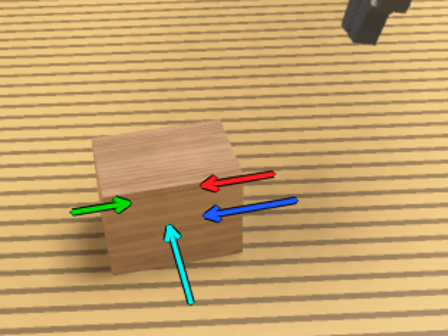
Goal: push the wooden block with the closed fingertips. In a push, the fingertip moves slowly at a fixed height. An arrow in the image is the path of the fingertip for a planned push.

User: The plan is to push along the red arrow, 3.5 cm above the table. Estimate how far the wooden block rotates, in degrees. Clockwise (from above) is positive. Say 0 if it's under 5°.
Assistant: 0
